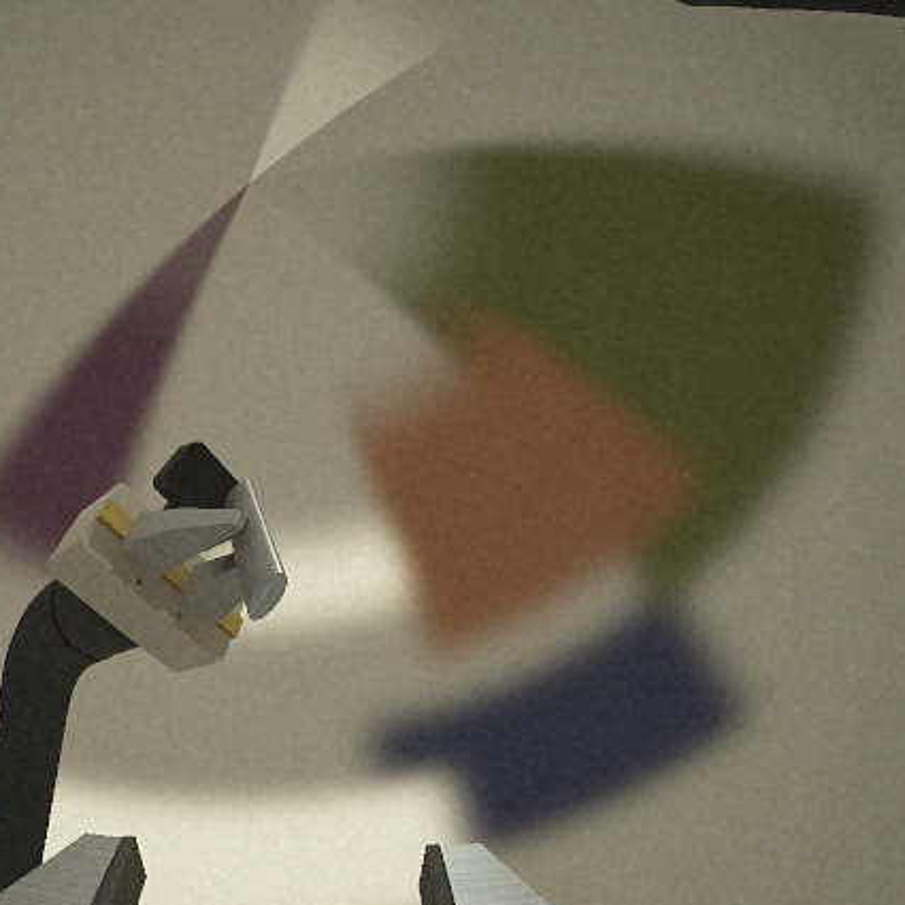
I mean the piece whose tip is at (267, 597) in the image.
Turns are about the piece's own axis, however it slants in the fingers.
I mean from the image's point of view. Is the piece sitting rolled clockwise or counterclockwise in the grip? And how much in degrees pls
Counterclockwise, 18 deg

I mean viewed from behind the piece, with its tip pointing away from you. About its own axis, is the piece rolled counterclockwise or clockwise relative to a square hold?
Clockwise
